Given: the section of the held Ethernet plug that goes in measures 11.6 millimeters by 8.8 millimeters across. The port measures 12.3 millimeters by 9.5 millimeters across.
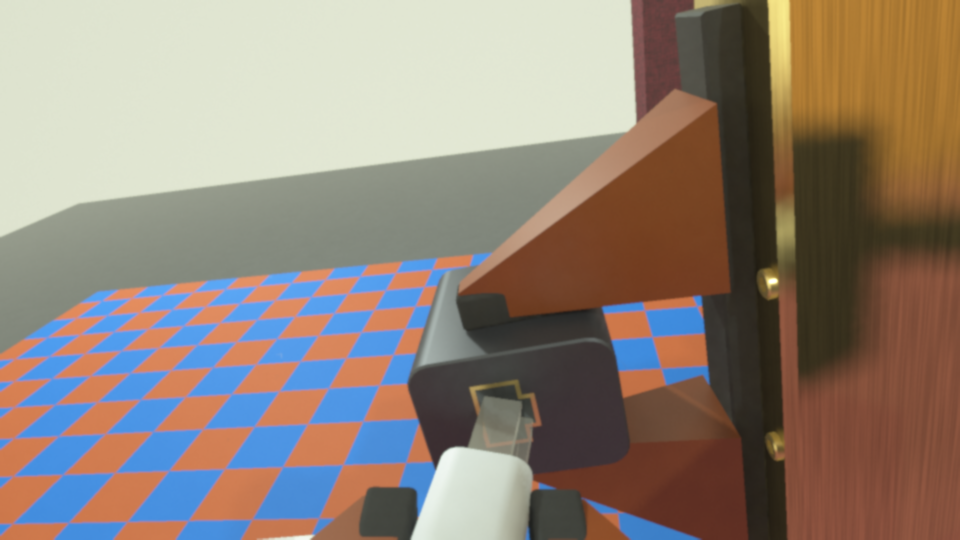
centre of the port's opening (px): (501, 414)
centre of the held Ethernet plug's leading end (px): (501, 424)
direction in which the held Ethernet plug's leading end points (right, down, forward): [0.20, -0.41, 0.89]
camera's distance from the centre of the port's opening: 10.8 cm
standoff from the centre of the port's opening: 2.5 mm
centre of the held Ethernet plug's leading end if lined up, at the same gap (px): (501, 423)
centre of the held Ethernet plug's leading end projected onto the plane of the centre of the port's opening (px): (502, 415)

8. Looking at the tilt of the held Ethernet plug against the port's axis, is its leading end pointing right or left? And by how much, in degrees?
right, 8 deg

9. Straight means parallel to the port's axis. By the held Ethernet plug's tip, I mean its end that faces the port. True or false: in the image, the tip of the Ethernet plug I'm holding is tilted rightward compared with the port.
True

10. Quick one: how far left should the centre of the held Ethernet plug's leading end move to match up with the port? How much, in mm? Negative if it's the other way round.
0.1

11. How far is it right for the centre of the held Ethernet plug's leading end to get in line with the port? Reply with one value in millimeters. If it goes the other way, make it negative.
-0.1

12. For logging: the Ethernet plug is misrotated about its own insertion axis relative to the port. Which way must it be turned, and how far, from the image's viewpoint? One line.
counterclockwise 15 degrees

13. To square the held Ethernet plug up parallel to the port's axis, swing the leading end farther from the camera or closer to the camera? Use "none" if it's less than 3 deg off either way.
none
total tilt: 8 deg
